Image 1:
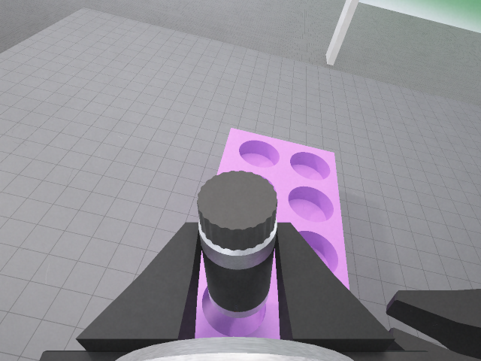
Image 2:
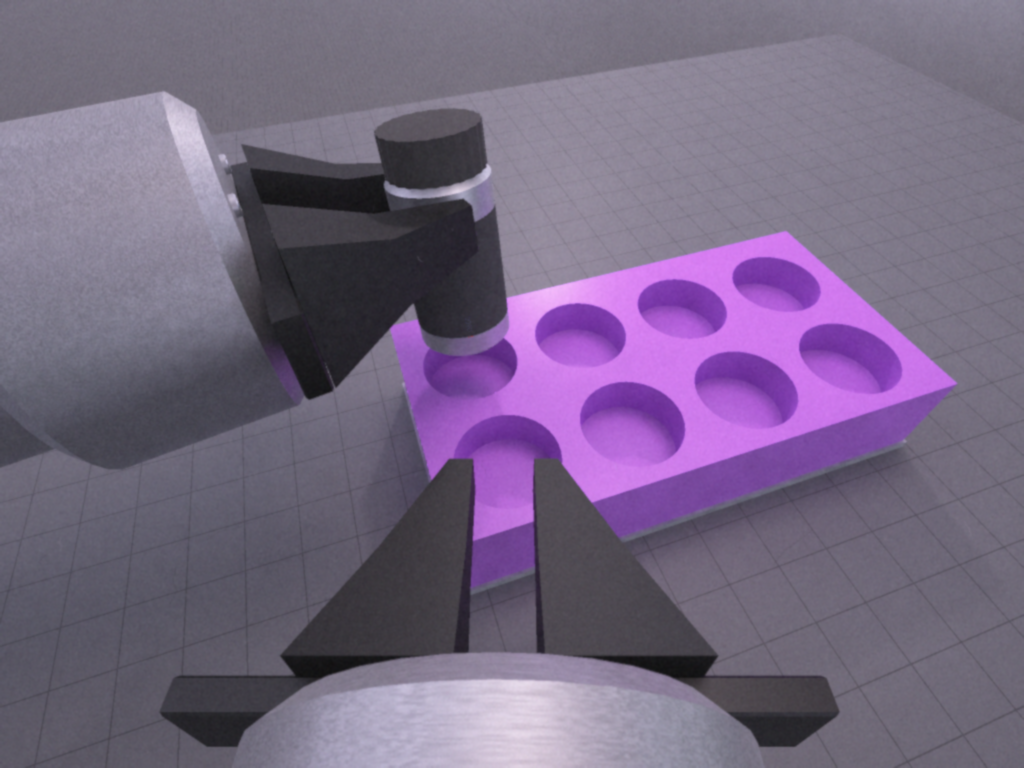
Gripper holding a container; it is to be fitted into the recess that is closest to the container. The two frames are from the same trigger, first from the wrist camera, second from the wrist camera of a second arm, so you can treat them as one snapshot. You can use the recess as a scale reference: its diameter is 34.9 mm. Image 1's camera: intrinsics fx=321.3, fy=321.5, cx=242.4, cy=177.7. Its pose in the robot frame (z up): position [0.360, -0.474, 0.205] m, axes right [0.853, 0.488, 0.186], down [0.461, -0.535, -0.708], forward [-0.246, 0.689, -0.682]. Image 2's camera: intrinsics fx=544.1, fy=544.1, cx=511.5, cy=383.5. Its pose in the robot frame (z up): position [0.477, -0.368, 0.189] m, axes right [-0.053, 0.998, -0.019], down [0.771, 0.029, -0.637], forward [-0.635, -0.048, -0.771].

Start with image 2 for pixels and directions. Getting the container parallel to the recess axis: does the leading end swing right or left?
left
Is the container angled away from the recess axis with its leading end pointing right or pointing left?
right
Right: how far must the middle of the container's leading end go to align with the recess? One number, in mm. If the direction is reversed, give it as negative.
0.1
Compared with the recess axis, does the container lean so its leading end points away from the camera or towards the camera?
towards
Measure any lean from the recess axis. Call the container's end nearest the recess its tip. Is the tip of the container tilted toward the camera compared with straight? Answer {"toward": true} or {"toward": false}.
{"toward": true}
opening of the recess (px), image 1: (234, 302)
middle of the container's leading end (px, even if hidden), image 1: (238, 289)
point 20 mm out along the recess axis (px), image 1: (241, 285)
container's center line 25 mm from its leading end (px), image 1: (238, 262)
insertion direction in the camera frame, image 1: [-0.19, 0.71, 0.68]
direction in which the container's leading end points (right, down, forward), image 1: [0.00, 0.72, 0.69]
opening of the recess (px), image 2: (470, 362)
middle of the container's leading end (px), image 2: (466, 332)
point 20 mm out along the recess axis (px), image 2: (465, 323)
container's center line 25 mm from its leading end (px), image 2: (454, 268)
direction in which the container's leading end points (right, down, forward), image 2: [0.10, 0.75, 0.65]
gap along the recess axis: 15.2 mm
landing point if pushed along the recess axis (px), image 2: (470, 361)
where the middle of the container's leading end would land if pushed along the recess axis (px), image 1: (233, 302)
